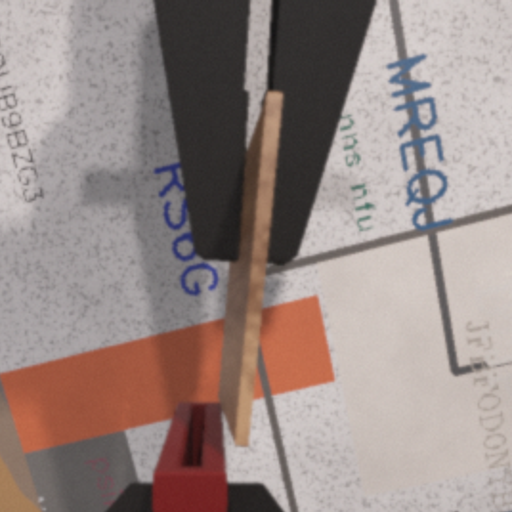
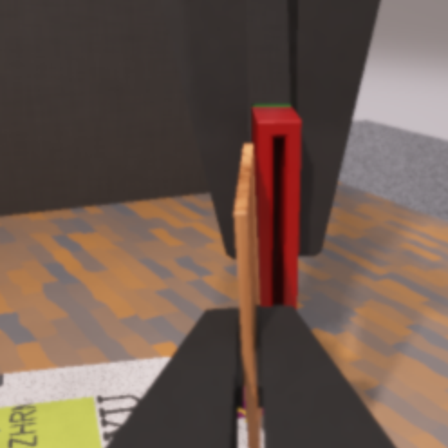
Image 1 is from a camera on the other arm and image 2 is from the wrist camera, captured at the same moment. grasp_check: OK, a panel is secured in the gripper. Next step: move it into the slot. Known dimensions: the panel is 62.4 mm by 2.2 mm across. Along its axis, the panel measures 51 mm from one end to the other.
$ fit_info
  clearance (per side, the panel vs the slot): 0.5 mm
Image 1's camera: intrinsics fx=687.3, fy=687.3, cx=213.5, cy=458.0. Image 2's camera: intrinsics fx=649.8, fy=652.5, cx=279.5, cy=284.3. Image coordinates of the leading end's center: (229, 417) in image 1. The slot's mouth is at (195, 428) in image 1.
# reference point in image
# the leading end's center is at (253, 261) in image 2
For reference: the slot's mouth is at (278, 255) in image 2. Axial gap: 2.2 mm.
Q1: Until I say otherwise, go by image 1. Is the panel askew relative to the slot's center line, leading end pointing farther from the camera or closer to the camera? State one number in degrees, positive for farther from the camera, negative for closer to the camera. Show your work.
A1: Leading end at (229, 417)
50 mm back along its center line: (253, 148)
If it were straight, that would be at (231, 146)
The difference has a component of 1.4 px farther from the camera
At about 1.2 px/mm, that's 1.4 / 1.2 = 1.2 mm
Its tail end leans asin(1.2 / 50) = 1° that way, so its leading end points closer to the camera
Answer: -1
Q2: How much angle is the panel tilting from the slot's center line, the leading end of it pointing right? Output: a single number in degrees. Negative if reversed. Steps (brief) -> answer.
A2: Leading end at (229, 417)
50 mm back along its center line: (253, 148)
If it were straight, that would be at (231, 146)
The difference has a component of 23.0 px right
At about 5.46 px/mm, that's 23.0 / 5.46 = 4.2 mm
Its tail end leans asin(4.2 / 50) = 5° that way, so its leading end points left
Answer: -5
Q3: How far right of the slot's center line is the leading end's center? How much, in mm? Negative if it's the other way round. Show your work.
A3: Leading end at (229, 417), slot at (195, 428)
Gap along the axis ≈ 2.2 mm
Pushed straight in, it lands at (229, 428)
Its miss has a component of 33.8 px right
Scale that way ≈ 5.03 px/mm
Offset = 33.8 / 5.03 = 6.7 mm
Answer: 6.7
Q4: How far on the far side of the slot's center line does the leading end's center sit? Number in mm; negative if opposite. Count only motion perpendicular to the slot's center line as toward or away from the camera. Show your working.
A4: Image 1: leading end at (229, 417), slot at (195, 428)
Image 2: leading end at (253, 261), slot at (278, 255)
Let g be the gap along the axis, d the offset away from image 1's camera, and s the offset to the right in image 1
s ≈ 6.7 mm
In image 1 it looks 2.2 mm out along the axis: 0.98 g + 0.18 d = 2.2
In image 2 it looks -0.3 mm out along the axis: 0.38 g + 0.9 d - 0.22 s = -0.3
Solving: g = 2.2 mm, d = 0.4 mm
Answer: 0.4
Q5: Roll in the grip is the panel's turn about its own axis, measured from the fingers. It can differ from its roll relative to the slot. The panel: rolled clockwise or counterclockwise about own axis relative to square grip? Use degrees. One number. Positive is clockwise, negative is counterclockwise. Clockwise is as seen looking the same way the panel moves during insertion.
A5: 0
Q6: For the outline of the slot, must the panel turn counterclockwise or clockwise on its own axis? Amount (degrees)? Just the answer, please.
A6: 2° clockwise
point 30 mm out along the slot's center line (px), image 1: (194, 272)
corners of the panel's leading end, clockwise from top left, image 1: (217, 398), (226, 398), (248, 446), (234, 445)
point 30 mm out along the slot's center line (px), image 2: (291, 305)
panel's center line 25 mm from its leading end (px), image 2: (251, 304)
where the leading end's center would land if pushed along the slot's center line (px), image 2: (253, 258)
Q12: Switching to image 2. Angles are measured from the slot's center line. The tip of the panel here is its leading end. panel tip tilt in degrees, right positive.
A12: 5
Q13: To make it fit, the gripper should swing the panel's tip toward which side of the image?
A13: Left
